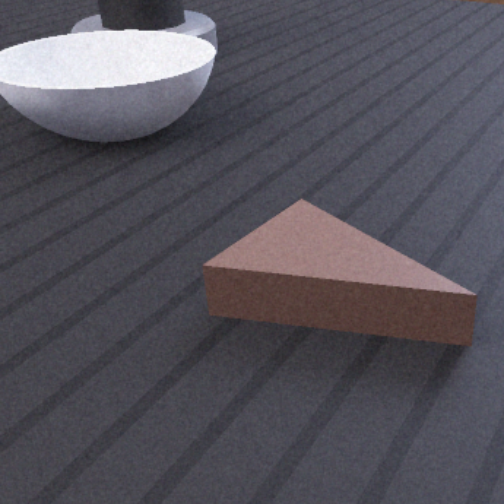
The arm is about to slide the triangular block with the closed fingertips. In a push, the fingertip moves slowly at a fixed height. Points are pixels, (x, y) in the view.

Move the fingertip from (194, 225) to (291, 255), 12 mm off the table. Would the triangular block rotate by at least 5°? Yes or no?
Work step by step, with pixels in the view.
In the view, it goes mostly right.
The center of mass is at (323, 273). Projected to the push's height, it's at (323, 265).
The push's line passes through the center of mass.
Pushing right, through the center of mass, slides it with almost no turn.
Answer: No
